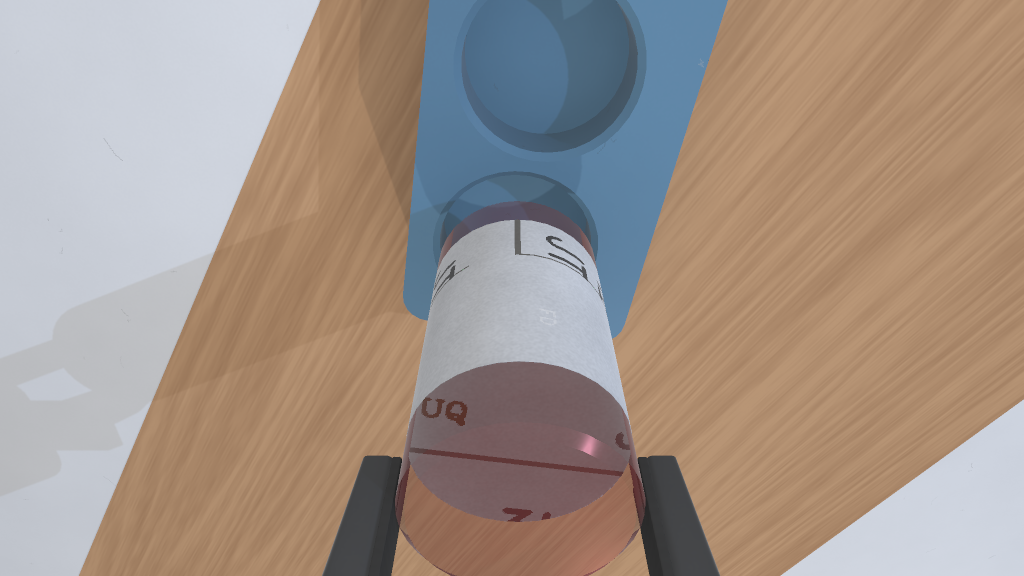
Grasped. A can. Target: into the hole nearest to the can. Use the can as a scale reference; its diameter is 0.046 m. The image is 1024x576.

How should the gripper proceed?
It's lined up and straight, so guide it straight in.
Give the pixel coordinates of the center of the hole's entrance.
(515, 248)
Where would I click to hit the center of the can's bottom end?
(516, 269)
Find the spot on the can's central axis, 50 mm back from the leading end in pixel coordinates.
(518, 380)
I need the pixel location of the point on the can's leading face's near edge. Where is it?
(516, 204)
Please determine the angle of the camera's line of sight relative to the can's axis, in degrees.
31.2°
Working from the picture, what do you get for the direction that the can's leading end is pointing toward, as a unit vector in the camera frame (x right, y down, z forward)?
[0.00, -0.54, 0.84]
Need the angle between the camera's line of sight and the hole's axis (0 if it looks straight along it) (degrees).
29.3°
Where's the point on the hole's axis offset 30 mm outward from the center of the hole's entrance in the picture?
(515, 302)
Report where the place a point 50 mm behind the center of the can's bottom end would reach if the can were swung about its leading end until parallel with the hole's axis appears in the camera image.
(518, 380)
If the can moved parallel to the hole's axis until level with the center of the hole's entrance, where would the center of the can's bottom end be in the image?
(516, 248)
